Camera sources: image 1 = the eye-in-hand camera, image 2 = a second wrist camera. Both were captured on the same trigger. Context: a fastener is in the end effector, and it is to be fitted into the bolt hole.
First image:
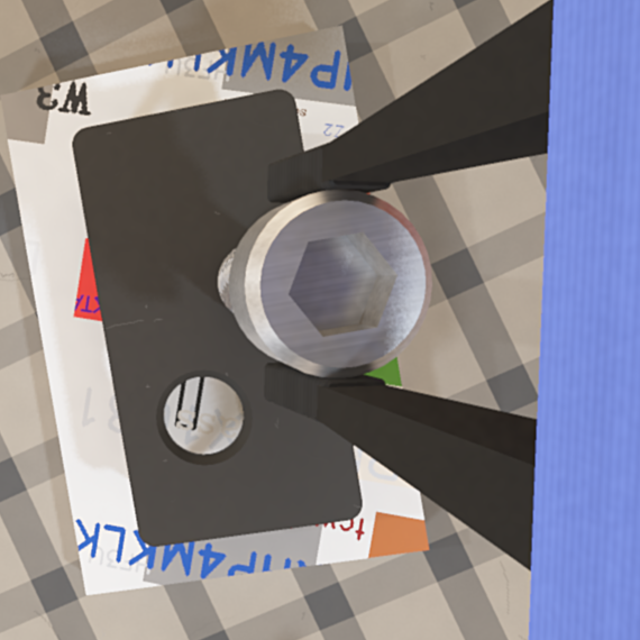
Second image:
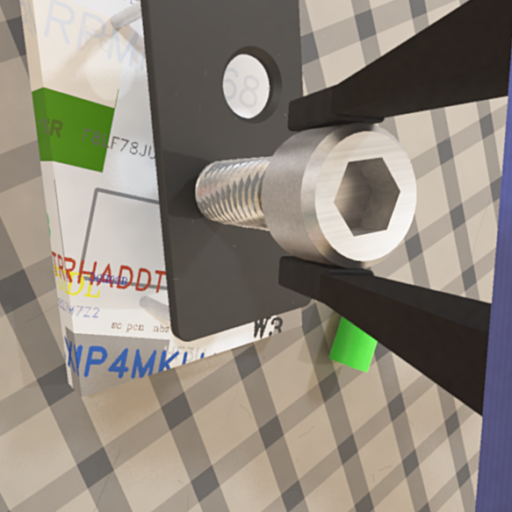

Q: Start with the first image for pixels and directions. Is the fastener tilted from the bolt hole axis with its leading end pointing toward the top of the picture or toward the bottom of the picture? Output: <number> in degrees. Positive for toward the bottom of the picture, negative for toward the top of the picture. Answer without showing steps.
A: -2
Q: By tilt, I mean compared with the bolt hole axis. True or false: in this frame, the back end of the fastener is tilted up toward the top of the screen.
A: False
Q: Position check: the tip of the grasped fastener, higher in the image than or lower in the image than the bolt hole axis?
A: Higher
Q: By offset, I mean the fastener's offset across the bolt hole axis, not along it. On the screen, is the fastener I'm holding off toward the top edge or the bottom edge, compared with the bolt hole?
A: top
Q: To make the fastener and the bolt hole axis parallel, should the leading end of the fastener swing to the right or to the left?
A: Right
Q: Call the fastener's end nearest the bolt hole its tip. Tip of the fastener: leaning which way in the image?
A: Left
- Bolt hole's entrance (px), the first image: (204, 417)
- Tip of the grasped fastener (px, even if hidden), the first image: (255, 281)
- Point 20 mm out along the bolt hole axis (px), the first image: (206, 432)
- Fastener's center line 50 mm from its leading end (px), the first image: (317, 283)
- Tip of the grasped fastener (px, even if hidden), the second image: (221, 192)
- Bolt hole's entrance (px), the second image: (252, 85)
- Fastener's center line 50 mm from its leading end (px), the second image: (325, 195)
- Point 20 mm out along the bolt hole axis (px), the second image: (295, 77)
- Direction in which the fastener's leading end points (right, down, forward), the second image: [-0.38, -0.07, 0.92]
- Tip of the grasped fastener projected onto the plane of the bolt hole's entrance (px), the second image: (214, 191)
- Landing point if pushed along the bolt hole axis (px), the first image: (253, 281)
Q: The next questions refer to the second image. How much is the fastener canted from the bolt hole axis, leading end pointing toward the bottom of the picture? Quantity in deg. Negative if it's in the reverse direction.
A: +3
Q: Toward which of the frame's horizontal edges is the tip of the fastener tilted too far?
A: Toward the bottom edge
